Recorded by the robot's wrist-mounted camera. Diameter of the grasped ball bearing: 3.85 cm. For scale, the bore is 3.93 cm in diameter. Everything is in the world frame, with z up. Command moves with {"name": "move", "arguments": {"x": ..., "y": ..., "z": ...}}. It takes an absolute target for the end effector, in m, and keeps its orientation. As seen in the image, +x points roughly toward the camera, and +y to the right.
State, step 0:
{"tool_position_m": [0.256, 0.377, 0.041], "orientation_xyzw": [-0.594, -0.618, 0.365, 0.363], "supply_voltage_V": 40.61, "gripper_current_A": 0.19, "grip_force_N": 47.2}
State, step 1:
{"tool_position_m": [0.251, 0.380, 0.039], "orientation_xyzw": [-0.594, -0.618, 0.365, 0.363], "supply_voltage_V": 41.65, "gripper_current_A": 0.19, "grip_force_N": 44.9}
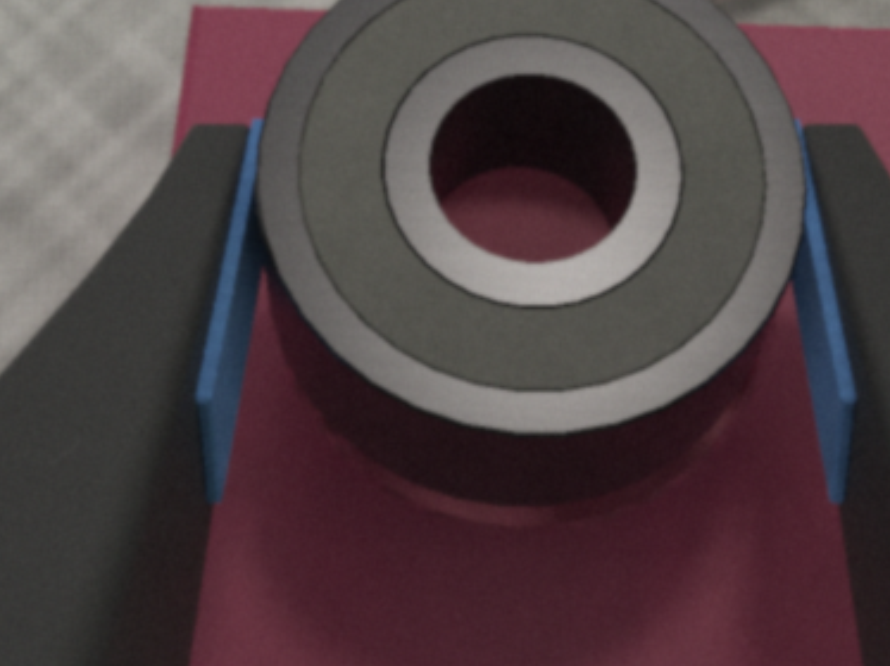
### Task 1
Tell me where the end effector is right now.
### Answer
[0.251, 0.380, 0.039]
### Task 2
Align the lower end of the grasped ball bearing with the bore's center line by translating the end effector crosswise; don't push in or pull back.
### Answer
{"name": "move", "arguments": {"x": 0.249, "y": 0.381, "z": 0.039}}
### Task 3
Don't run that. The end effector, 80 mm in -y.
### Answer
{"name": "move", "arguments": {"x": 0.251, "y": 0.300, "z": 0.039}}
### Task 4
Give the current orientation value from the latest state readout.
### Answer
[-0.594, -0.618, 0.365, 0.363]
